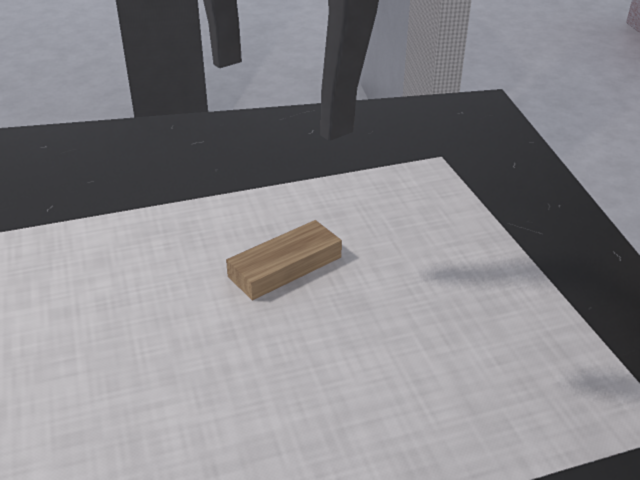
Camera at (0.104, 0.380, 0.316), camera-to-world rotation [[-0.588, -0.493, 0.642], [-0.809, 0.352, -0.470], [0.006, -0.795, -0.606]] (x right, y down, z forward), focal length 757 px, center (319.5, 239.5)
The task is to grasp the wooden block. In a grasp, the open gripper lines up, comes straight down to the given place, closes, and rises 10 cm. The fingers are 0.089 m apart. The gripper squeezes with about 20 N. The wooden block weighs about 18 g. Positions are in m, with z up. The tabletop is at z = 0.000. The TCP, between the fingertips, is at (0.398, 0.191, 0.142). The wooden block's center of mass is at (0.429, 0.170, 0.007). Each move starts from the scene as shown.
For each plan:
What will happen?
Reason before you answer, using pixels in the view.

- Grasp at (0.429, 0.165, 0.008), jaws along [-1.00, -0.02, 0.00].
Open fingertips: (254, 222) and (333, 290)
Their height above the table: 0.008 m
Way in: clear.
The fingers overlap it by 0.007 m from their tips.
Width at the pads: 0.028 m
Once gripped, the pads press on it head-on.
Weight: about 18 g
Center of mass: (285, 258), 0.005 m horizontally from the middle of where it's gripped
The pads can hold that.
Answer: It's held firmly, and lifts cleanly.

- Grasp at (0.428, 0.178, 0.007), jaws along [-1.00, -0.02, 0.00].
Open fingertips: (238, 230) and (316, 300)
Their height above the table: 0.007 m
Way in: clear.
The fingers overlap it by 0.008 m from their tips.
Width at the pads: 0.028 m
Once gripped, the pads press on it head-on.
Weight: about 18 g
Center of mass: (285, 258), 0.008 m horizontally from the middle of where it's gripped
The pads can hold that.
Answer: It's held firmly, and lifts cleanly.

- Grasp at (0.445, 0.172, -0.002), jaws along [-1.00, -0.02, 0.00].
Open fingertips: (235, 227) and (309, 293)
Their height above the table: -0.002 m
Way in: a finger hits the table at (243, 220).
Answer: A finger hits the table on the way in.

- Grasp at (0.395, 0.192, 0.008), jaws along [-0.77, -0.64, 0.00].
Open fingertips: (218, 286) and (358, 311)
Their height above the table: 0.008 m
Way in: clear.
The fingers overlap it by 0.007 m from their tips.
They only catch its edge, so the first finger pushes it aside.
Answer: A finger catches its edge, and pushes it aside.

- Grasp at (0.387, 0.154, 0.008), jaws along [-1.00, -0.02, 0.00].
Open fingertips: (302, 246) and (391, 320)
Their height above the table: 0.008 m
Way in: a finger hits the wooden block at (305, 230).
Answer: A finger hits the wooden block on the way in.

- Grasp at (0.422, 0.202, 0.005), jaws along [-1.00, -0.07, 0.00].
Open fingertips: (210, 251) and (293, 322)
Their height above the table: 0.005 m
Way in: clear.
The fingers overlap it by 0.010 m from their tips.
Width at the pads: 0.029 m
Once gripped, the pads press on it head-on.
Weight: about 18 g
Center of mass: (285, 258), 0.032 m horizontally from the middle of where it's gripped
The pads can hold that.
Answer: It's held firmly, and lifts cleanly.

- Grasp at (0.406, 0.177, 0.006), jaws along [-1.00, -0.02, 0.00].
Open fingertips: (258, 247) and (341, 321)
Their height above the table: 0.006 m
Way in: clear.
The fingers overlap it by 0.009 m from their tips.
Width at the pads: 0.028 m
Once gripped, the pads press on it head-on.
Weight: about 18 g
Center of mass: (285, 258), 0.007 m horizontally from the middle of where it's gripped
The pads can hold that.
Answer: It's held firmly, and lifts cleanly.

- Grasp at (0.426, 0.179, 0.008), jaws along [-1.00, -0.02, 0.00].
Open fingertips: (238, 230) and (317, 301)
Their height above the table: 0.008 m
Way in: clear.
The fingers overlap it by 0.007 m from their tips.
Width at the pads: 0.028 m
Once gripped, the pads press on it head-on.
Weight: about 18 g
Center of mass: (285, 258), 0.009 m horizontally from the middle of where it's gripped
The pads can hold that.
Answer: It's held firmly, and lifts cleanly.
